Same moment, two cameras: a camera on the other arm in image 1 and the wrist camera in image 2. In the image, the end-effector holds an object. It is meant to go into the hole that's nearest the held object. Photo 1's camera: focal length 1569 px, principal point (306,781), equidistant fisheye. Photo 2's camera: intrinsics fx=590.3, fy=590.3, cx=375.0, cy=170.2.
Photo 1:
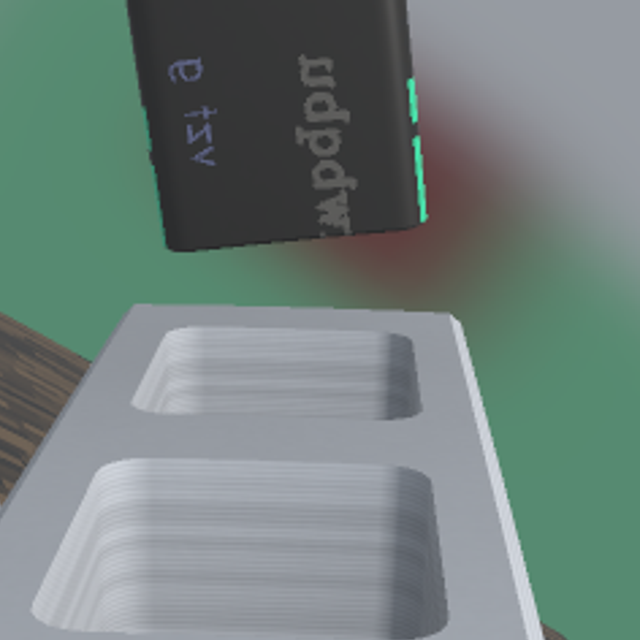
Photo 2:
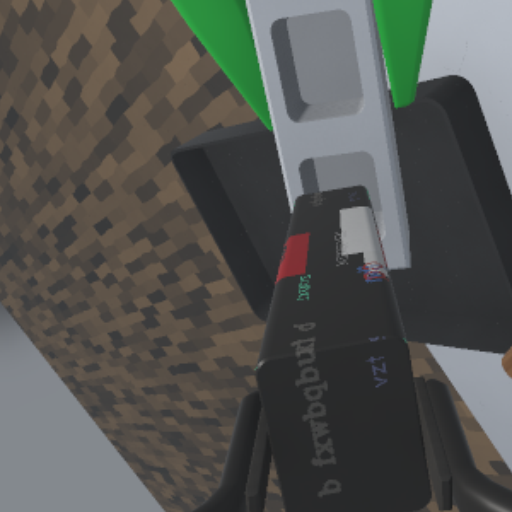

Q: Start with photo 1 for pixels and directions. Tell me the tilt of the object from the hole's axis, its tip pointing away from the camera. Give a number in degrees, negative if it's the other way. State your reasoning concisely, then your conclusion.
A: If it were straight, the object would be seen about 82° from end-on
It's seen about 76° from end-on
Its tail end leans 82 - 76 = 6° toward the camera, so its tip points away from the camera
Final answer: 6
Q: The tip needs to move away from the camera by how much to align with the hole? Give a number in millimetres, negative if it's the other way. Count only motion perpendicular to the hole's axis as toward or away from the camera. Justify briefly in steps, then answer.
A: Photo 1: tip at (299,198), hole at (283,367)
Photo 2: tip at (338,237), hole at (342,201)
Let g be the gap along the axis, d the offset away from photo 1's camera, and s the offset to the right in photo 1
s ≈ 0.9 mm
In photo 1 it looks 12.8 mm out along the axis: 0.97 g + 0.25 d = 12.8
In photo 2 it looks 8.8 mm out along the axis: 0.38 g + 0.84 d + 0.39 s = 8.8
Solving: g = 12.0 mm, d = 4.6 mm
Final answer: -4.6
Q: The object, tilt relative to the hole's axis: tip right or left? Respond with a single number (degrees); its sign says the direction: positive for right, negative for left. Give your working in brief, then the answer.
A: Tip at (299,198)
10 mm back along its center line: (283,68)
If it were straight, that would be at (302,65)
The difference has a component of 18.9 px left
At about 13.92 px/mm, that's 18.9 / 13.92 = 1.4 mm
Its tail end leans asin(1.4 / 10) = 8° that way, so its tip points right
Final answer: 8
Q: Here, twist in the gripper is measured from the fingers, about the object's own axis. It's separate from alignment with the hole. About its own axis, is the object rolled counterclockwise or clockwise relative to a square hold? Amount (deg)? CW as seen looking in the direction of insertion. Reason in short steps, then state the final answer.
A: Across its tip, its midline runs from (178,211) to (421,187)
Square in the fingers, that would run from (180,207) to (420,191)
So it's rolled about 7° counterclockwise
Final answer: Counterclockwise, 7 degrees
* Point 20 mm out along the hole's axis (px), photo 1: (288,97)
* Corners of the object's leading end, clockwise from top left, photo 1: (193,174), (415,152), (428,230), (159,256)
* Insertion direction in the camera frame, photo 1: [-0.02, 0.87, 0.49]
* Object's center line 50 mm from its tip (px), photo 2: (342,333)
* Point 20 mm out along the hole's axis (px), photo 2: (334,233)
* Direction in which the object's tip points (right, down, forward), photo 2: [-0.07, -0.20, 0.98]
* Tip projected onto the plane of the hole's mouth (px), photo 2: (343,217)
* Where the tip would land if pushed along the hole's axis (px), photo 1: (295,353)
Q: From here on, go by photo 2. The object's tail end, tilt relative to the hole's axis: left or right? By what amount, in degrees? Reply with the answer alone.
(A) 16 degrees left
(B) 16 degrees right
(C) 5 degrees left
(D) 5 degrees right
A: D
